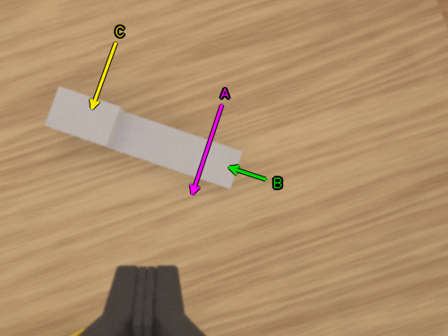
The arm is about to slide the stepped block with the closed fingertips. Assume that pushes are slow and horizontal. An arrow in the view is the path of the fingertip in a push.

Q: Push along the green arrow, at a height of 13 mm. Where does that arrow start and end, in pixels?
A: From [265, 179] to [230, 167]

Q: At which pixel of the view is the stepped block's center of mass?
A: [130, 134]

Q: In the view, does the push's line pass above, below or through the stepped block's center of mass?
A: Through it

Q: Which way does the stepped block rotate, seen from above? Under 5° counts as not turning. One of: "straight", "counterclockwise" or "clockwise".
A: straight
